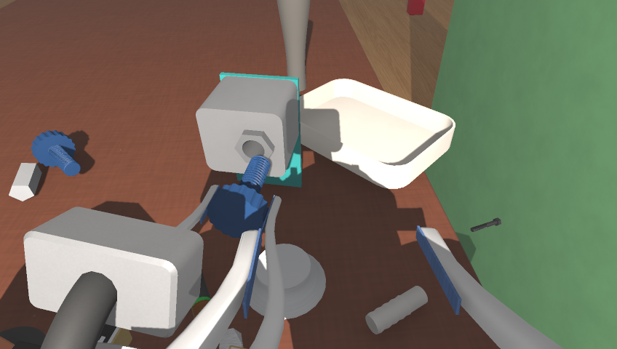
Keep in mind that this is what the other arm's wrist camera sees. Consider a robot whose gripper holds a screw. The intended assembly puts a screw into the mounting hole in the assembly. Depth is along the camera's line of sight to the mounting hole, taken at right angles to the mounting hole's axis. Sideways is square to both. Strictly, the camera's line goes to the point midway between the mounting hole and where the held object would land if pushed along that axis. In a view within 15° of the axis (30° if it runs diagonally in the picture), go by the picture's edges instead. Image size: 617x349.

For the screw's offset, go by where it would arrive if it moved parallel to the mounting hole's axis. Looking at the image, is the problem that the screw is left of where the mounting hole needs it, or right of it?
It's right of it.

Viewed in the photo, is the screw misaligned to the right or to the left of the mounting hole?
Right

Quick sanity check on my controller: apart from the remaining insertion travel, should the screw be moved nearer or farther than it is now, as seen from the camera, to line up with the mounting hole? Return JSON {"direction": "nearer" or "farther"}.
{"direction": "nearer"}
